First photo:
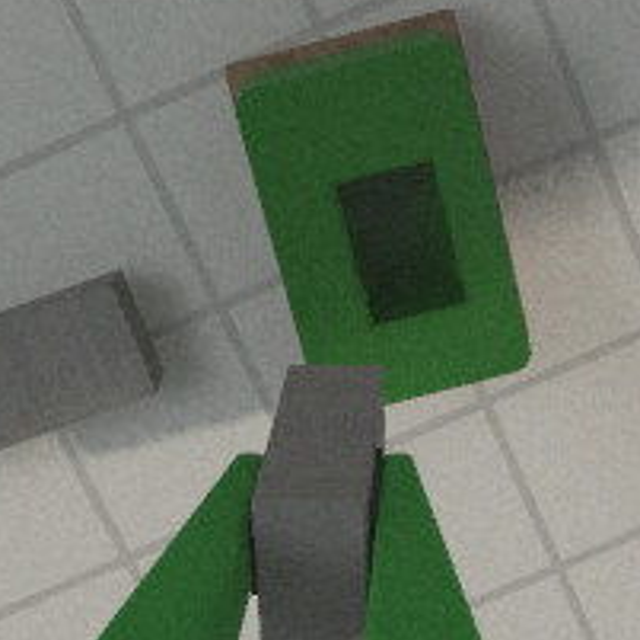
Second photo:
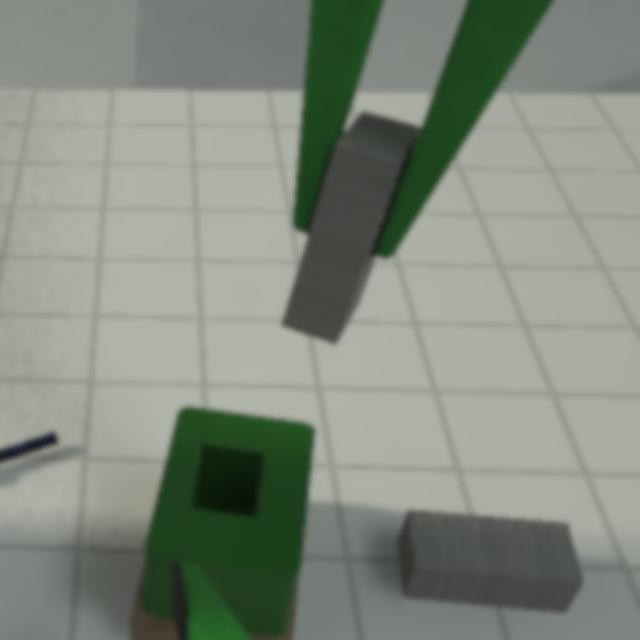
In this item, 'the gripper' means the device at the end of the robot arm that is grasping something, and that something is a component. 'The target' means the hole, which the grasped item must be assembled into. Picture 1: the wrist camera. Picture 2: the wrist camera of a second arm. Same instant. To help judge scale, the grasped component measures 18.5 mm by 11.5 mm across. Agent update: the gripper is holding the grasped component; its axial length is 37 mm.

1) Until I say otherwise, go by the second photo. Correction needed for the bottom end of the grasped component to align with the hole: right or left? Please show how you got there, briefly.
Tip at [320, 315], hole at [228, 477]
Gap along the axis ≈ 36.2 mm
Pushed straight in, it lands at [293, 447]
Its miss has a component of 59.1 px right
Scale that way ≈ 4.48 px/mm
Offset = 59.1 / 4.48 = 13.2 mm
Answer: left
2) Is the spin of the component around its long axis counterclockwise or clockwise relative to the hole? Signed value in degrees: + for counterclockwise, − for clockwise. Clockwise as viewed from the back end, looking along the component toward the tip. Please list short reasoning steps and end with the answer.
Across its tip, its midline runs from [293, 306] to [347, 324]
Matched to the hole, that would run from [292, 309] to [348, 321]
So it's rolled about 13° clockwise
Answer: -13
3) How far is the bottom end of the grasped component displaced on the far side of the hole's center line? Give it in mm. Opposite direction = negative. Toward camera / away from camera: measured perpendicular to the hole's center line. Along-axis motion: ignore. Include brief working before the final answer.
The second photo: tip at [320, 315], hole at [228, 477]
The first photo: tip at [338, 432], hole at [402, 245]
Let g be the gap along the axis, d the offset away from the second photo's camera, and s the offset to the right in the second photo
s ≈ 13.2 mm
In the second photo it looks 35.0 mm out along the axis: 0.72 g + 0.69 d - 0.03 s = 35.0
In the first photo it looks 20.4 mm out along the axis: 0.21 g + 0.98 d - 0.01 s = 20.4
Solving: g = 36.6 mm, d = 13.1 mm
Answer: 13.1
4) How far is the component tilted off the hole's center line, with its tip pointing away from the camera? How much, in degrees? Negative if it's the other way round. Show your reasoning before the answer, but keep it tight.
If it were straight, the component would be seen about 56° from end-on
It's seen about 61° from end-on
Its back end leans 61 - 56 = 5° away from the camera, so its tip points towards the camera
Answer: -5
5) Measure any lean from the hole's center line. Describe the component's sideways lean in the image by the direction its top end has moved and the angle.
Right, 6°
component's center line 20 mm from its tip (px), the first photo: [325, 506]
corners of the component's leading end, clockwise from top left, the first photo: [289, 363], [383, 363], [386, 499], [295, 499]
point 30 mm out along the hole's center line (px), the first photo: [415, 294]
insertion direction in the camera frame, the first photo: [-0.09, -0.31, 0.95]
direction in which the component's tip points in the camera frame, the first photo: [0.00, -0.41, 0.91]
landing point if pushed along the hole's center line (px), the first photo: [335, 354]
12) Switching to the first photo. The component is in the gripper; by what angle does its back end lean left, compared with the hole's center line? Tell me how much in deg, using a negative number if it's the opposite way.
5
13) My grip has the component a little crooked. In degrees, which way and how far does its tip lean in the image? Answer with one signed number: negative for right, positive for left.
-5°
